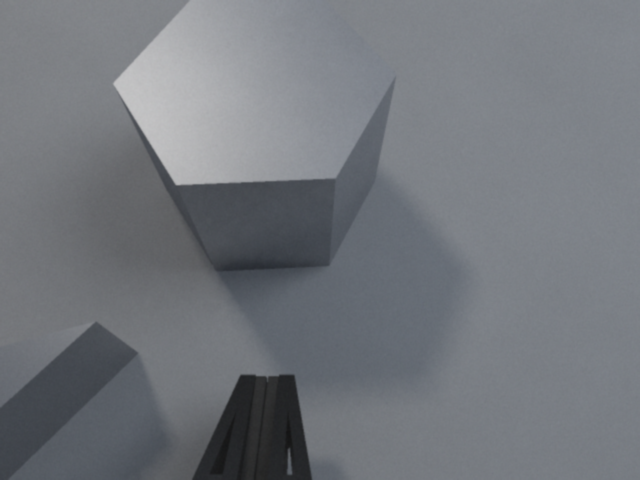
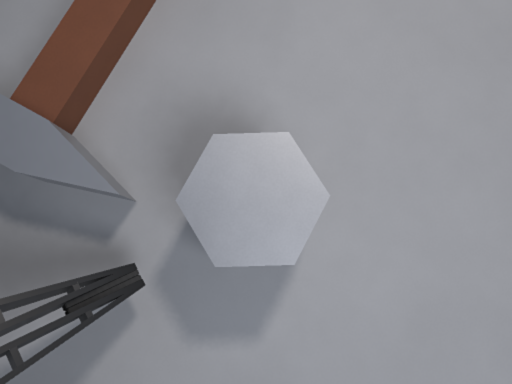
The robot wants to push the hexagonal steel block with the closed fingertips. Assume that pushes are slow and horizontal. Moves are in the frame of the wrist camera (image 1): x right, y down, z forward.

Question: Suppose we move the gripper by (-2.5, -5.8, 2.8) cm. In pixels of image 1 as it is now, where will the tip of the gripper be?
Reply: (188, 149)

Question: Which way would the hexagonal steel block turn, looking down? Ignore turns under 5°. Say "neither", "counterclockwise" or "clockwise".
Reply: clockwise

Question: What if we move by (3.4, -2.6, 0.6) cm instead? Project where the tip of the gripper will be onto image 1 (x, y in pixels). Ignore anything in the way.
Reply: (415, 268)
